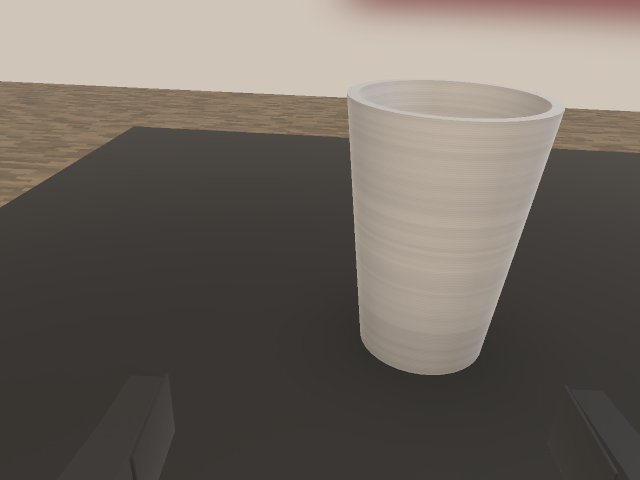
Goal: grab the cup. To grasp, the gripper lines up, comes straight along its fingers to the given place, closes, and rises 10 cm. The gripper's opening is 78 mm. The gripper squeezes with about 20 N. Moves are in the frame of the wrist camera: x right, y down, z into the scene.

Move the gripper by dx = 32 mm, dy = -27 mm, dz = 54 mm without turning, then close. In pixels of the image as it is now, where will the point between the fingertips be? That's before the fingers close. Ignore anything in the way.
(453, 263)

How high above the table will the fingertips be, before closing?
45 mm

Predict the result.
It slips out as the fingers close.

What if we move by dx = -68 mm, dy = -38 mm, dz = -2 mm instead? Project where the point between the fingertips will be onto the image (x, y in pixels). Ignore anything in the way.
(23, 219)

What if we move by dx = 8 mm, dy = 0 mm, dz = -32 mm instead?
(437, 479)

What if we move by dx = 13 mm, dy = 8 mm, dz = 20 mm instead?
(410, 417)
